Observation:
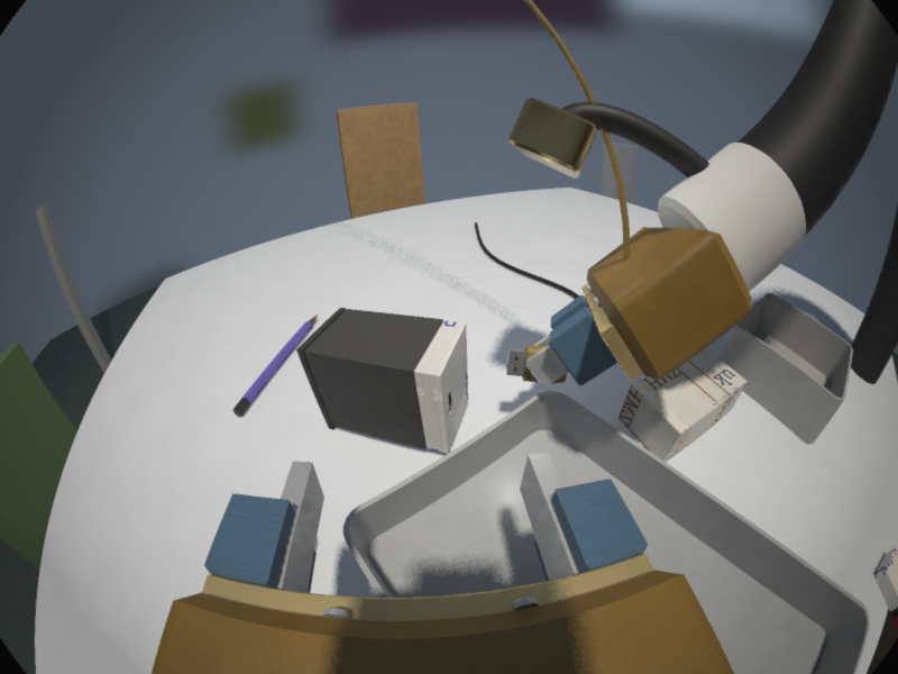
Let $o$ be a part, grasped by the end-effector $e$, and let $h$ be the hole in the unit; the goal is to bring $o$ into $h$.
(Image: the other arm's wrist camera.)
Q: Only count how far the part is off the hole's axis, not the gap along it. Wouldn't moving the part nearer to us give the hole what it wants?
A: Yes
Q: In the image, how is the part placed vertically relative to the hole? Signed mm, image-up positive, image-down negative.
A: +26 mm
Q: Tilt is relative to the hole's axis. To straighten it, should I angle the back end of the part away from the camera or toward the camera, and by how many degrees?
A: Toward the camera, 9 degrees
